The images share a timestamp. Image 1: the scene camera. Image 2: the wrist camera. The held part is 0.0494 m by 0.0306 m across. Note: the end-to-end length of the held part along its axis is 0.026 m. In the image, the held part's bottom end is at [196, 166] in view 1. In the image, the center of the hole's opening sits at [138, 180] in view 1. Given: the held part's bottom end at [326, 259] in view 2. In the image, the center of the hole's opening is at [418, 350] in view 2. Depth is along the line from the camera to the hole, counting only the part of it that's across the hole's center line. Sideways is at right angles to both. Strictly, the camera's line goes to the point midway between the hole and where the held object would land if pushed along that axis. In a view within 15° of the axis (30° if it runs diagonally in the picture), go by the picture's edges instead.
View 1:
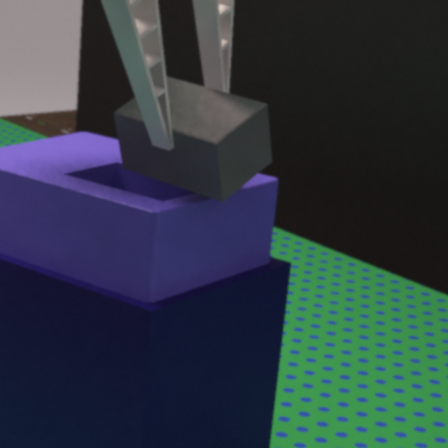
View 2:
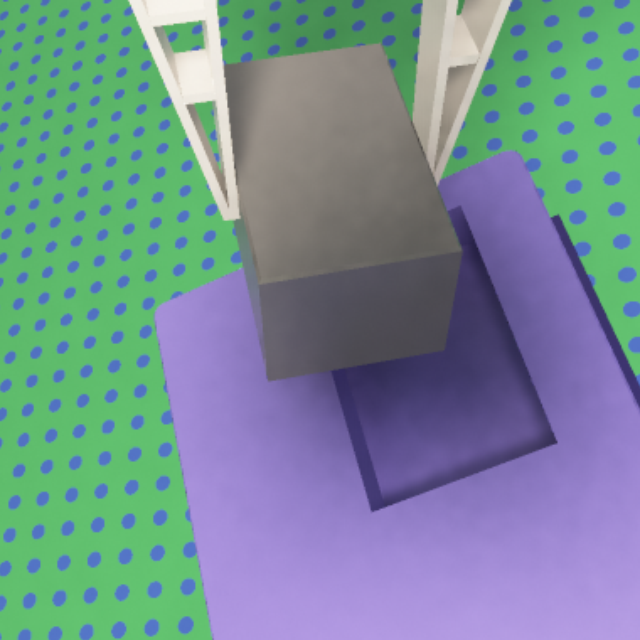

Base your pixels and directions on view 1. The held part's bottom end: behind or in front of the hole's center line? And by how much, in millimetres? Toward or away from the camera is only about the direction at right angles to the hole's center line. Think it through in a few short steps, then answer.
View 1: bottom at [196, 166], hole at [138, 180]
View 2: bottom at [326, 259], hole at [418, 350]
Let g be the gap along the axis, d the offset away from view 1's camera, and s the offset to the right in view 1
s ≈ 21.9 mm
In view 1 it looks 7.0 mm out along the axis: 0.97 g + 0.25 d - 0.01 s = 7.0
In view 2 it looks -5.7 mm across the axis (right is positive): -0.89 d - 0.46 s = -5.7
Solving: g = 8.7 mm, d = -4.9 mm
Answer: 4.9 mm in front

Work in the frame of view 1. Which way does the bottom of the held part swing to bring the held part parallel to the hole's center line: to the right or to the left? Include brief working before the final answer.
Bottom at [196, 166]
20 mm back along its center line: [190, 121]
If it were straight, that would be at [200, 115]
The difference has a component of 9.7 px to the left
At about 2.64 px/mm, that's 9.7 / 2.64 = 3.7 mm
Its upper end leans asin(3.7 / 20) = 11° that way, so its bottom points to the right
Answer: left

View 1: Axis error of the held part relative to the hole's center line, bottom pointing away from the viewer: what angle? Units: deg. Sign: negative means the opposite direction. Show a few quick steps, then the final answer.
If it were straight, the held part would be seen about 77° from end-on
It's seen about 58° from end-on
Its upper end leans 77 - 58 = 19° toward the viewer, so its bottom points away from the viewer
Answer: 19

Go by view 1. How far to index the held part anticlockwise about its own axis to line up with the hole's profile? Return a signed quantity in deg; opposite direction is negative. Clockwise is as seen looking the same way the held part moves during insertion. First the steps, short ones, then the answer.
Across its bottom, its midline runs from [148, 150] to [246, 182]
Matched to the hole, that would run from [148, 151] to [247, 181]
So it's rolled about 1° clockwise
Answer: 1

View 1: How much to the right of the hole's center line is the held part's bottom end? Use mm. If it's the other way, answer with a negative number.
21.9

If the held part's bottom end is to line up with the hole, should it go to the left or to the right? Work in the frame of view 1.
left
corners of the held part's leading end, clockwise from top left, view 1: [124, 169], [172, 133], [270, 163], [222, 202]
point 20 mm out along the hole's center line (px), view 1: [142, 130]
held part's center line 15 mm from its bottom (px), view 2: [326, 200]
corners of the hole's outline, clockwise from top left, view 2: [303, 274], [460, 205], [557, 443], [371, 512]
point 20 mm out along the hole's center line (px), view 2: [385, 296]
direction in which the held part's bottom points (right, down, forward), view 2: [0.00, 0.54, 0.84]
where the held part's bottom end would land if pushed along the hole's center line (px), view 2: [341, 282]
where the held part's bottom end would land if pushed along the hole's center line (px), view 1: [194, 187]

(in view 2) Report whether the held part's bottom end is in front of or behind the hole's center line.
behind
